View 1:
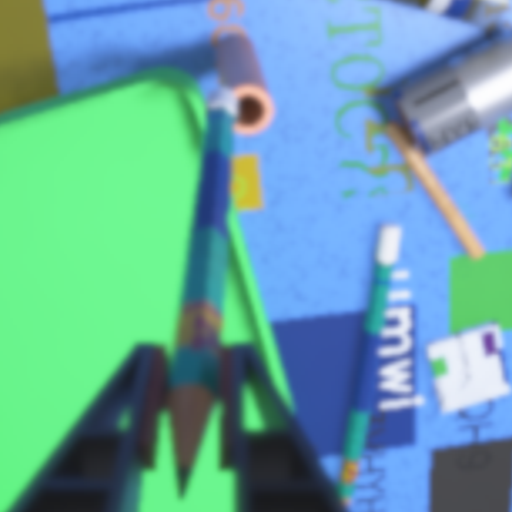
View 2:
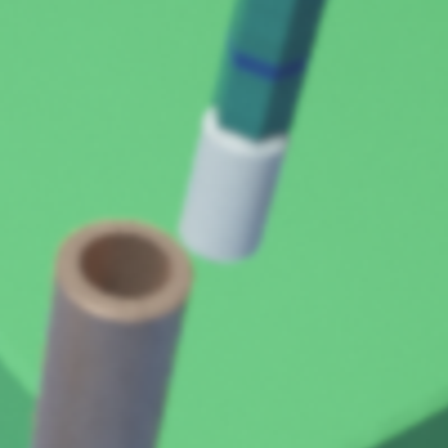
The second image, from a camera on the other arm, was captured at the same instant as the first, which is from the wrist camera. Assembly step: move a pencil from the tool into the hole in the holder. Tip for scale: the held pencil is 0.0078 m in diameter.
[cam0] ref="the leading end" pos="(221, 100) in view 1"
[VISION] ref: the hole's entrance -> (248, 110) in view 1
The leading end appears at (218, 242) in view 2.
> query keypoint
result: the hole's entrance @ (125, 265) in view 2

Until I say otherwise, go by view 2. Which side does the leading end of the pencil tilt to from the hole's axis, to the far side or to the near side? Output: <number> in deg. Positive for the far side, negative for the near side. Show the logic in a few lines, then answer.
Leading end at (218, 242)
20 mm back along its center line: (264, 64)
If it were straight, that would be at (256, 74)
The difference has a component of 11.8 px to the far side
At about 7.51 px/mm, that's 11.8 / 7.51 = 1.6 mm
Its back end leans asin(1.6 / 20) = 5° that way, so its leading end points to the near side
Answer: -5

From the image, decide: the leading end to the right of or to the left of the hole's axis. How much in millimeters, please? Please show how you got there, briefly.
Leading end at (218, 242), hole at (125, 265)
Gap along the axis ≈ 5.2 mm
Pushed straight in, it lands at (210, 281)
Its miss has a component of 86.4 px right
Scale that way ≈ 10.49 px/mm
Offset = 86.4 / 10.49 = 8.2 mm
Answer: right, 8.2 mm
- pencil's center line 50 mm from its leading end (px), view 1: (213, 177)
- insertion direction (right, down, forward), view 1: [-0.04, -0.45, 0.89]
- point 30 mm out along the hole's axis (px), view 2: (169, 11)
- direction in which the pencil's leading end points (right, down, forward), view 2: [-0.09, 0.67, 0.74]
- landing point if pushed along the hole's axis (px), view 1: (221, 95)

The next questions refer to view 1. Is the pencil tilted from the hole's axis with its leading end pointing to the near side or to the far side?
near side

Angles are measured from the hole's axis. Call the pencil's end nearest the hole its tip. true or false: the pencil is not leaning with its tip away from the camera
true
